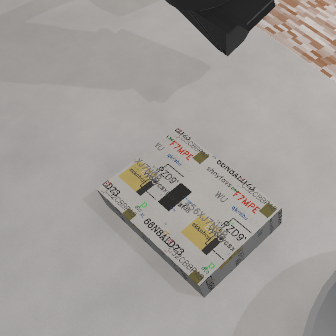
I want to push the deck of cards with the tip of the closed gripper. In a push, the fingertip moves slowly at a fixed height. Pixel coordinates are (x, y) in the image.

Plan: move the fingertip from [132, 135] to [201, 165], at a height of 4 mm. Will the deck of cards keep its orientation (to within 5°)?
No
